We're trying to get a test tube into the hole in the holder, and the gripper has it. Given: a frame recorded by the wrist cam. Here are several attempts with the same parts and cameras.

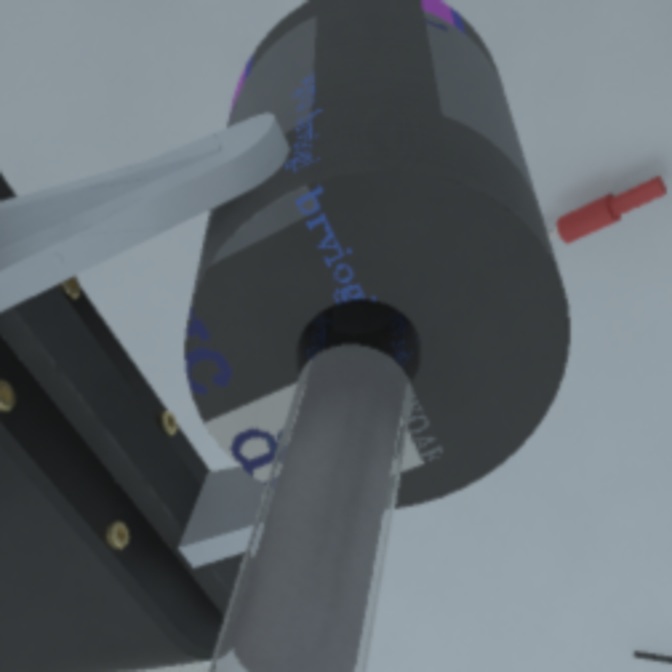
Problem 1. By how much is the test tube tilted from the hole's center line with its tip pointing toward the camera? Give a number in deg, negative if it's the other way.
0
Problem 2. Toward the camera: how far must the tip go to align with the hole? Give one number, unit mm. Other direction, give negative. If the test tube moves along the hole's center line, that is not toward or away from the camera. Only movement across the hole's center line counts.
-0.4
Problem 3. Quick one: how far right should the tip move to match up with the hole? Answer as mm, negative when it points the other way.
0.6
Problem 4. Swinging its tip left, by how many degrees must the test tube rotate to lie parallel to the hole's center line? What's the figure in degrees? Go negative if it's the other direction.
8
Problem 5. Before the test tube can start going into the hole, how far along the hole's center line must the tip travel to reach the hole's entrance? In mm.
9.8 mm

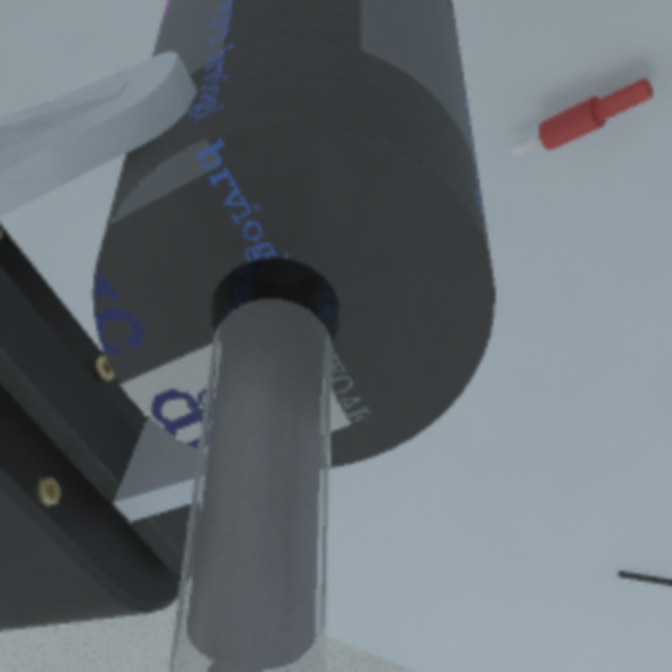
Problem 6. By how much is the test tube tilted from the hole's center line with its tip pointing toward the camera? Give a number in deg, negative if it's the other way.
0
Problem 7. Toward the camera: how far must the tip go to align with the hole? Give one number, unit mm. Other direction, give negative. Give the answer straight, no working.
0.0
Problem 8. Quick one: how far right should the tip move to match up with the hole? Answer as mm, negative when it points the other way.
0.0
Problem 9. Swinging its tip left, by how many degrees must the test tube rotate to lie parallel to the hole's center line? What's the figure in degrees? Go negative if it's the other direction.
0
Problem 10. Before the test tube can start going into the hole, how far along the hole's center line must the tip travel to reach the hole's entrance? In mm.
6.8 mm

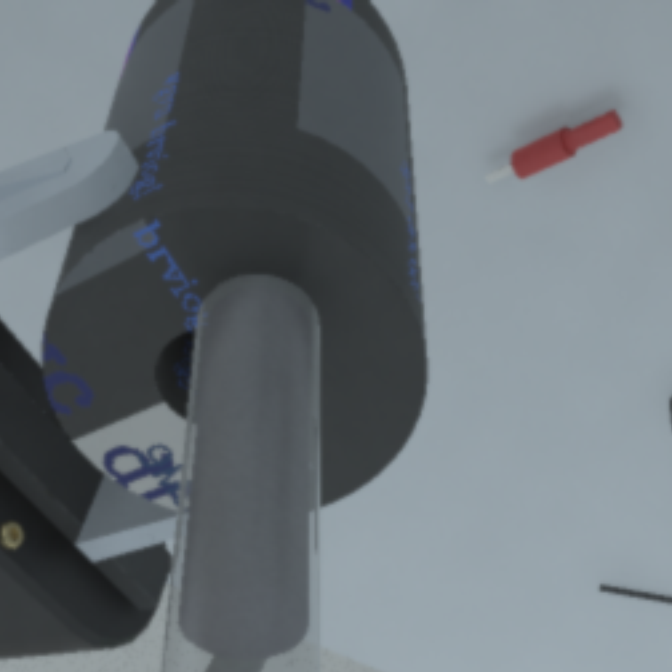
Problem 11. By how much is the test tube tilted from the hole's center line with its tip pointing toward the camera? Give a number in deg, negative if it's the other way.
3
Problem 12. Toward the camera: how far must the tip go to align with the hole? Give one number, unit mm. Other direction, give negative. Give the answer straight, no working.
-13.1
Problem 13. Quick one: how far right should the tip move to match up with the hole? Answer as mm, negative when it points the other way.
-4.7
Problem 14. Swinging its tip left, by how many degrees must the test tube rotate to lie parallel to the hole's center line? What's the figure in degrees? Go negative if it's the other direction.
-2
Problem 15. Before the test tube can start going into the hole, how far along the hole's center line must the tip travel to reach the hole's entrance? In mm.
3.6 mm

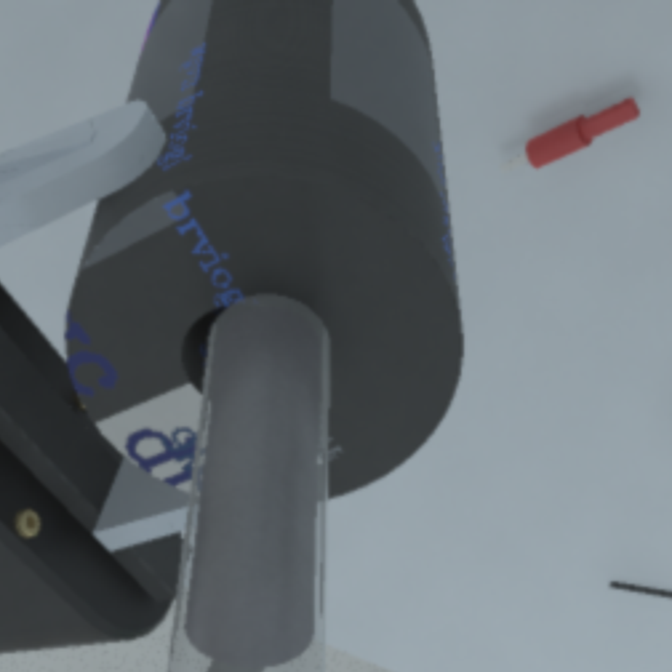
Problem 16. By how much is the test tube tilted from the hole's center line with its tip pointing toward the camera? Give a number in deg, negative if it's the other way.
1
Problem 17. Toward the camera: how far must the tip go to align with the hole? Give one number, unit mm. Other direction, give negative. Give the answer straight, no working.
-5.3
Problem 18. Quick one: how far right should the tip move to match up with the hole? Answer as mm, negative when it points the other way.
-3.0
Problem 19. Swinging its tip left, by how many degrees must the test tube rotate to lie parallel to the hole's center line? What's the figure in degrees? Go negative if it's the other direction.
0
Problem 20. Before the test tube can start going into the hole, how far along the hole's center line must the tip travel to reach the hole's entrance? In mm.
2.6 mm

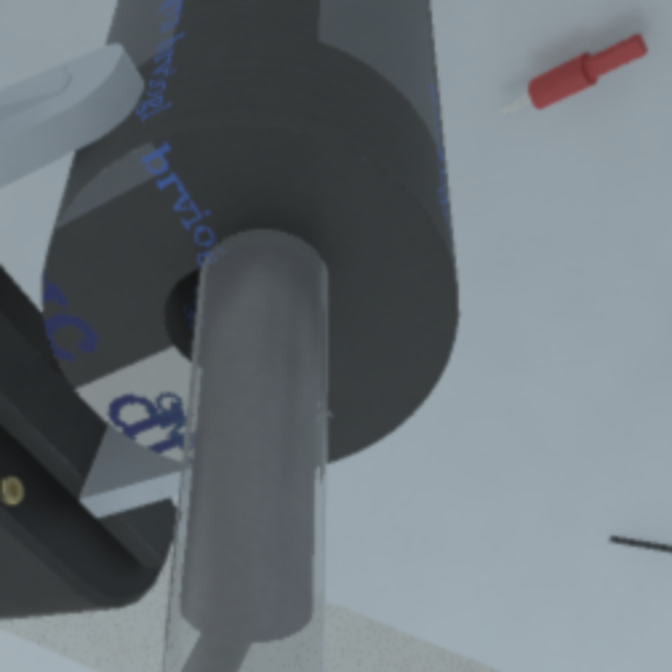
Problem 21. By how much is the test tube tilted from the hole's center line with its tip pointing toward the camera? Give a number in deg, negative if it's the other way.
5
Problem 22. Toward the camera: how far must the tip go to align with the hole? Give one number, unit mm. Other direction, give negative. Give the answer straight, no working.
-8.7
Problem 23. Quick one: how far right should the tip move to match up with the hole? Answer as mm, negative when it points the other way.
-3.8
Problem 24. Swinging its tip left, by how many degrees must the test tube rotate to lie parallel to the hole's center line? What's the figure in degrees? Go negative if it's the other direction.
-1
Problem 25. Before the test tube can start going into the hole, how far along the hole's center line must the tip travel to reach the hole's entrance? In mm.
1.8 mm

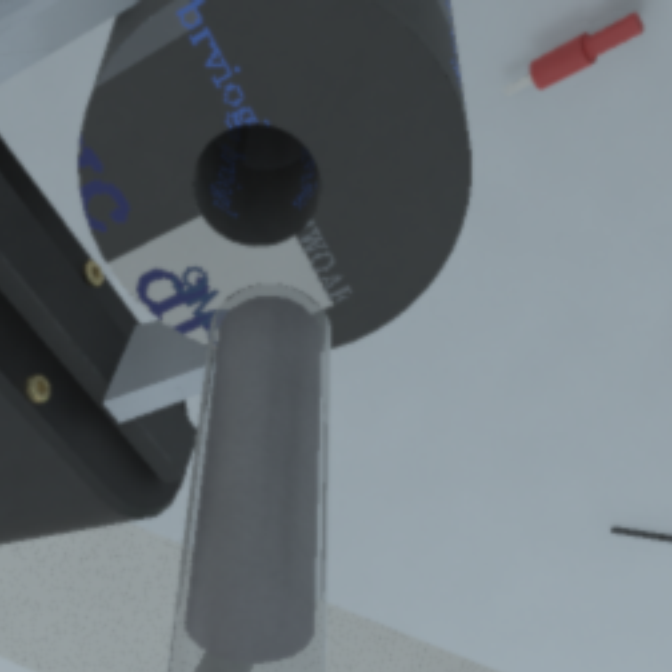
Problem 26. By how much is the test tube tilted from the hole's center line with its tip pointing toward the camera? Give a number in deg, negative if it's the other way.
1
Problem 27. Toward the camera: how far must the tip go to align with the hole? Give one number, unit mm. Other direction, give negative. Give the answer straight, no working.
6.2
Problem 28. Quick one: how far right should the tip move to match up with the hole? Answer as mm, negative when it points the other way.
-3.7
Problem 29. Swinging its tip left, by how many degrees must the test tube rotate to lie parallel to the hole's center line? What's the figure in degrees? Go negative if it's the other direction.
0
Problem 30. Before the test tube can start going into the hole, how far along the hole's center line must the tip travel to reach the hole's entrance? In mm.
23.5 mm

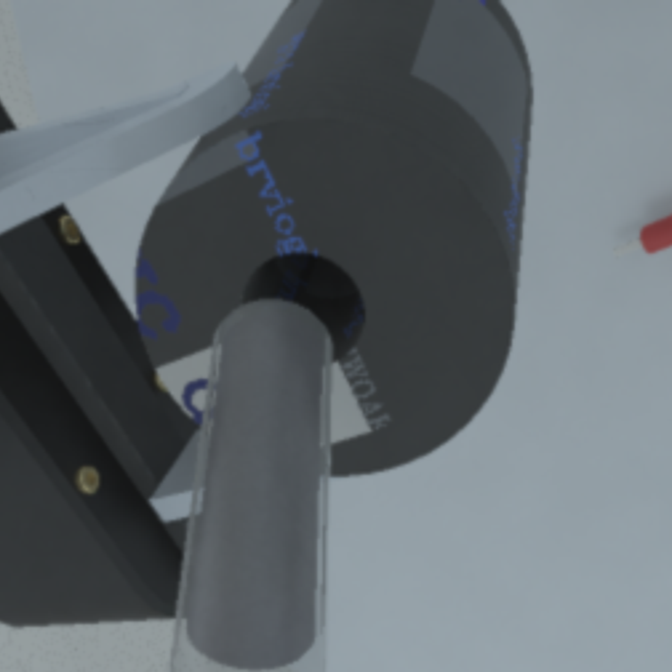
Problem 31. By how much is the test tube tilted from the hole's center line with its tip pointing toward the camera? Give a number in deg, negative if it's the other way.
3
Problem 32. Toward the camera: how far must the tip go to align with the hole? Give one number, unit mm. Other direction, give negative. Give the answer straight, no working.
-1.4
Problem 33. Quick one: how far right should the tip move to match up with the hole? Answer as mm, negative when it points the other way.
2.2
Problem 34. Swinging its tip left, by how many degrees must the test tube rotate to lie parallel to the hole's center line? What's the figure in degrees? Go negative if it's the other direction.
-10
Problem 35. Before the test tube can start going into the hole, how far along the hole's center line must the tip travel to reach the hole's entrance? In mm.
13.4 mm
